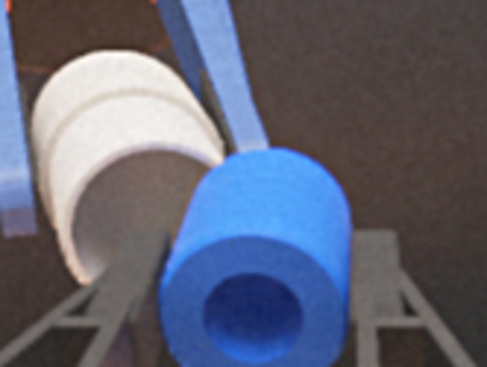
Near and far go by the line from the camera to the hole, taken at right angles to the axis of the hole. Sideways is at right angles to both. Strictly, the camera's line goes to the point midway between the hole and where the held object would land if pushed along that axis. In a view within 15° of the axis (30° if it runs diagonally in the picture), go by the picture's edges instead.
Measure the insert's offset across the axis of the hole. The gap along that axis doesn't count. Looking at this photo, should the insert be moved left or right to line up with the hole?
It should be moved left.

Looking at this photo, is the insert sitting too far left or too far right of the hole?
It's sitting too far right.

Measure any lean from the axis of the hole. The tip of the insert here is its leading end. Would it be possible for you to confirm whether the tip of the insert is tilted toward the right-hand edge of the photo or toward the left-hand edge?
It is tilted toward the right-hand edge.

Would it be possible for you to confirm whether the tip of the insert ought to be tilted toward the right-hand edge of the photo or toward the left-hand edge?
It ought to be tilted toward the left-hand edge.
